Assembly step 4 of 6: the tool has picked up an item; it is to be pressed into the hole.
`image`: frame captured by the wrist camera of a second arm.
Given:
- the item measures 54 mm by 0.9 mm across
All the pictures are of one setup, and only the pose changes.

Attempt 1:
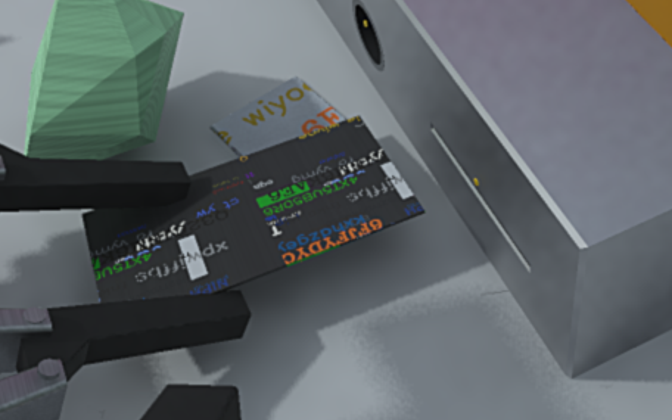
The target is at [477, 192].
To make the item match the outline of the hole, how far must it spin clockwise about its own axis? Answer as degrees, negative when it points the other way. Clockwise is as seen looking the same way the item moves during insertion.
13
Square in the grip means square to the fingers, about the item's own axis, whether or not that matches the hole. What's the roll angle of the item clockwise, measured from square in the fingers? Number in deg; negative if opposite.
-13
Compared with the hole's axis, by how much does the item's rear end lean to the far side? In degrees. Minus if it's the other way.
2
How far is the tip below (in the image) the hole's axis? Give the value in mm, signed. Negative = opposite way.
-17
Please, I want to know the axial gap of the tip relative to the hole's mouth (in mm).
13 mm

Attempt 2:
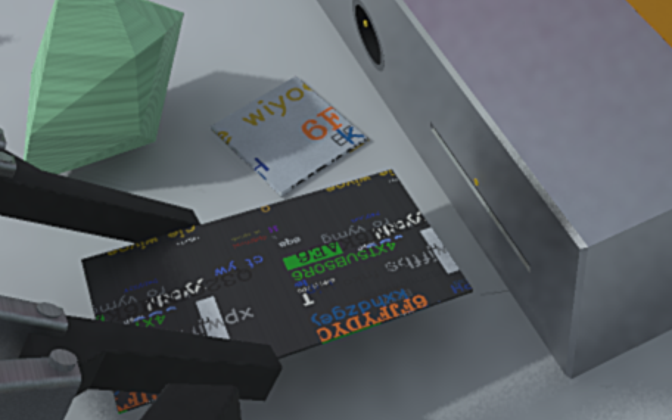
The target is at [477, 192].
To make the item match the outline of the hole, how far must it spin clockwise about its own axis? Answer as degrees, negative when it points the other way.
10
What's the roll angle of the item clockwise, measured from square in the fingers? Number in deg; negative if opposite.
5
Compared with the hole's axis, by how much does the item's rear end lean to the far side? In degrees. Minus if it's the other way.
-3
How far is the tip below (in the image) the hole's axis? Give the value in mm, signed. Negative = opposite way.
3
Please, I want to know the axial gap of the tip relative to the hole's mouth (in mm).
15 mm

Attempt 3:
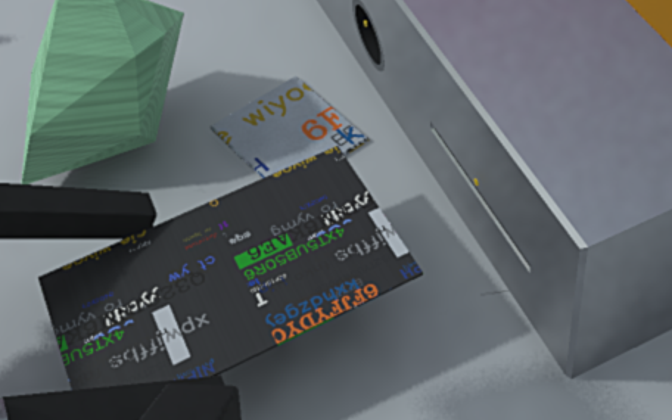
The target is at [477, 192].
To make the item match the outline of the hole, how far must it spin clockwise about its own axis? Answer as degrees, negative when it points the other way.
5
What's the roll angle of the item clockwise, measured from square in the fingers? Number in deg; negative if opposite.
-5
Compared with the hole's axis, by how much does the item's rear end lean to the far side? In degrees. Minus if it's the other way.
1
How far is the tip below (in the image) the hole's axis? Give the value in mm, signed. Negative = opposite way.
-7
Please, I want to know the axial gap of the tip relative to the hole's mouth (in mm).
25 mm

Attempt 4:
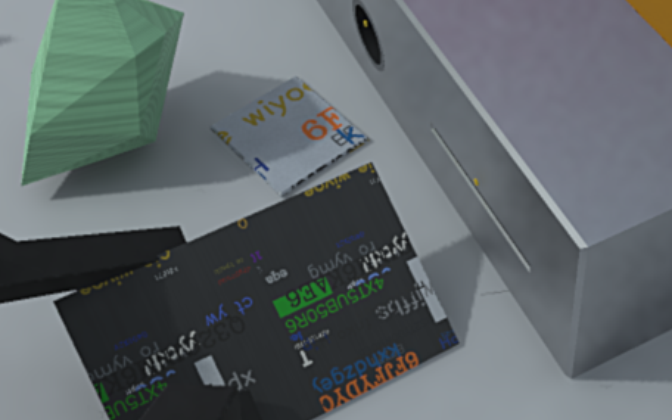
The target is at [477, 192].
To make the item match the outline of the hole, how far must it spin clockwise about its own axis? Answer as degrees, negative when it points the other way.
-33
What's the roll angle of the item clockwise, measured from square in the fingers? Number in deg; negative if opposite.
15
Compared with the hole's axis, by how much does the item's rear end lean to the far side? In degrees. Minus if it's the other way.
-1
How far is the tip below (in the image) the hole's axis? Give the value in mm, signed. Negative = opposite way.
8
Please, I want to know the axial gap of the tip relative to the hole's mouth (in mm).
21 mm

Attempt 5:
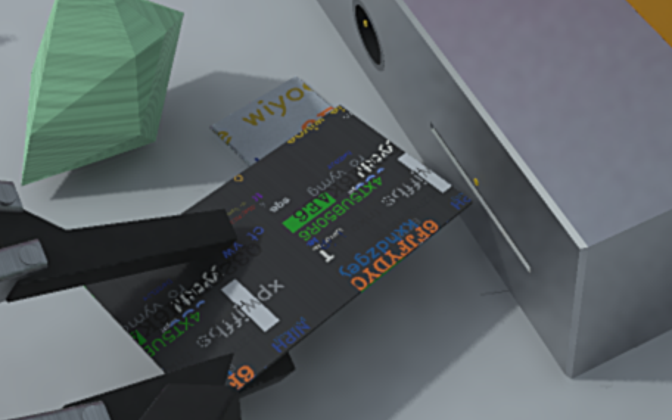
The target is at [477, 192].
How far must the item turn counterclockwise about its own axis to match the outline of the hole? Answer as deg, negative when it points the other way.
-2
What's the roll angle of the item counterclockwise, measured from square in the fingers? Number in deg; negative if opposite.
25
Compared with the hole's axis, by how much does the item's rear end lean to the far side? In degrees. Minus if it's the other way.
-11
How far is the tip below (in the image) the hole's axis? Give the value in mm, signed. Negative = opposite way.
-18
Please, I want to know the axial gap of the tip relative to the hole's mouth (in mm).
11 mm

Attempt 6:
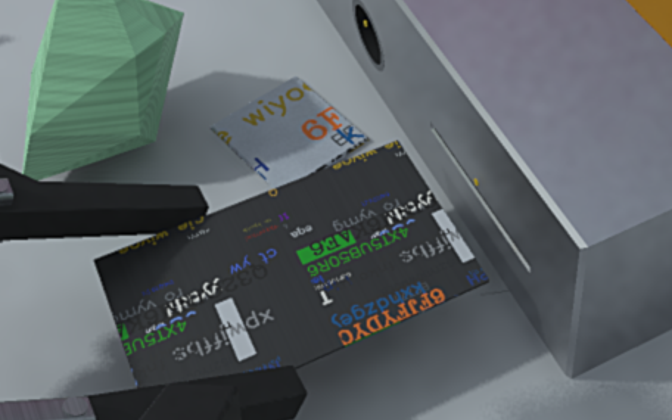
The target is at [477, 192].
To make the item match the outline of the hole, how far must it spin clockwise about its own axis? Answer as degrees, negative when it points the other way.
0
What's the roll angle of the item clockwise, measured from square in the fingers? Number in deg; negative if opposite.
0
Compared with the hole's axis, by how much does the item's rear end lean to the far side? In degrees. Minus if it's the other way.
0
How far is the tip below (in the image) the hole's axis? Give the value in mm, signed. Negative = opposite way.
0
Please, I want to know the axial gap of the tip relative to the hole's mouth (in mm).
11 mm

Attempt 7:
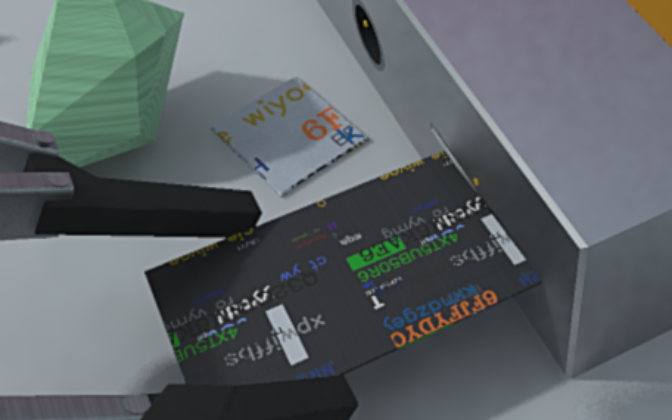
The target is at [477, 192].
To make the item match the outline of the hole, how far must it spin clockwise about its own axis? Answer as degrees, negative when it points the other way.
5
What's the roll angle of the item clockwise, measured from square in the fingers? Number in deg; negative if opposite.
-5
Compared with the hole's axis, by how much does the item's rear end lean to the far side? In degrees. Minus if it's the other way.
0
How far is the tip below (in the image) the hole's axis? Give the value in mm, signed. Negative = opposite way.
6
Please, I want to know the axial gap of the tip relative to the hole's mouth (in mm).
0 mm

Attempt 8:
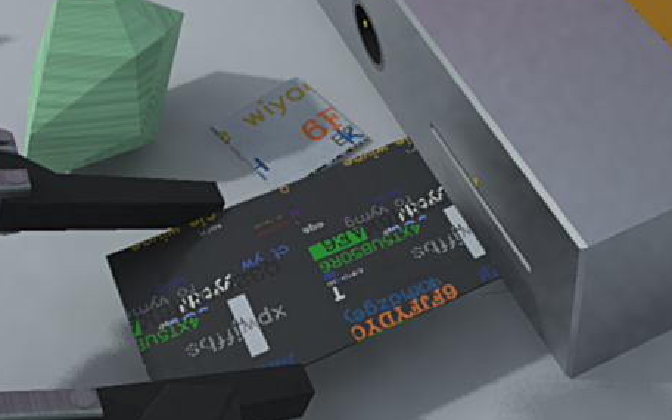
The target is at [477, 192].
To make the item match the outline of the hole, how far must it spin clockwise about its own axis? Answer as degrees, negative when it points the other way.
0
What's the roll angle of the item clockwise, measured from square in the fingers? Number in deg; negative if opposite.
0
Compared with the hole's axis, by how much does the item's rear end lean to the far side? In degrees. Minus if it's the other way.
0
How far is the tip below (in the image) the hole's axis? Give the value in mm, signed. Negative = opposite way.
0
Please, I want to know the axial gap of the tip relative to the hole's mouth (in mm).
7 mm
